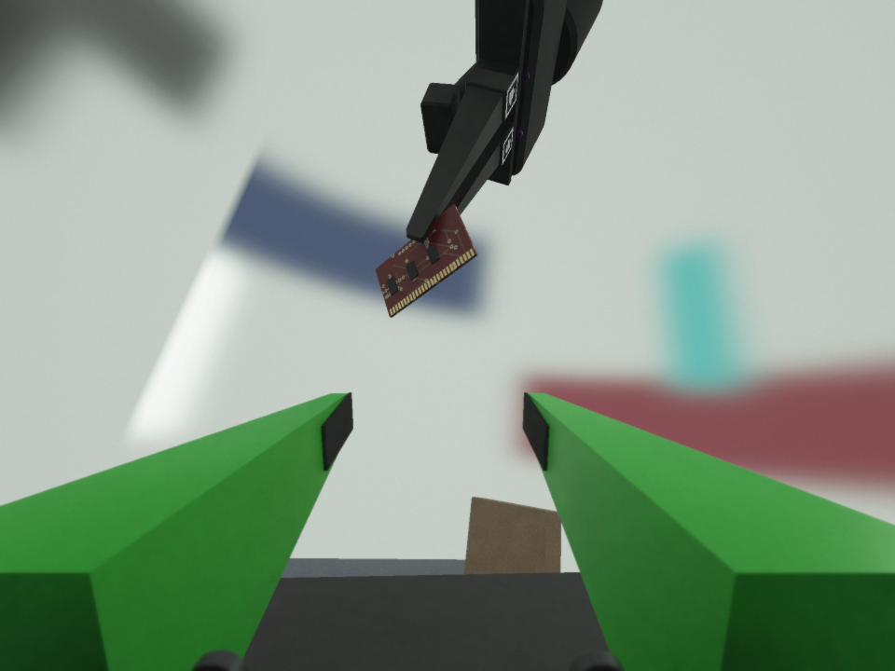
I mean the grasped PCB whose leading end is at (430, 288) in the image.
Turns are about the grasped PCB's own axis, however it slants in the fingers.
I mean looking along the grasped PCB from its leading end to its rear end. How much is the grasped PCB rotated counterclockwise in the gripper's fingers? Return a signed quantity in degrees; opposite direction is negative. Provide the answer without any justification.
31
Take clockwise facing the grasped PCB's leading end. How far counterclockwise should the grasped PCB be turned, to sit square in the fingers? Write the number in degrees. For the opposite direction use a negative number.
-31
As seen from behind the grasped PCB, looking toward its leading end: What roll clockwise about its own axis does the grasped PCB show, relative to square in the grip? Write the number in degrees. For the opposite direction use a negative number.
31
